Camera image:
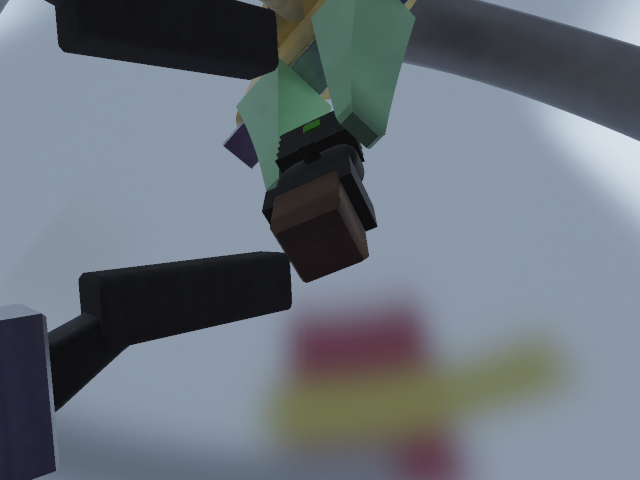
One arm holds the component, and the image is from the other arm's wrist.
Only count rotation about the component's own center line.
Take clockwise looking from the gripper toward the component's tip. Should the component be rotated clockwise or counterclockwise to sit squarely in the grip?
Clockwise
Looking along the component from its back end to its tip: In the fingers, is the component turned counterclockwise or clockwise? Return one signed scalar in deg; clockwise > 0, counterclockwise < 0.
-21.4
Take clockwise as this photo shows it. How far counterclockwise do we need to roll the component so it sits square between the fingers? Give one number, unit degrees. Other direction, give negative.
21.4
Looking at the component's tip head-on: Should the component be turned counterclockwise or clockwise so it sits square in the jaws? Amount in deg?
Counterclockwise, 21.4 deg
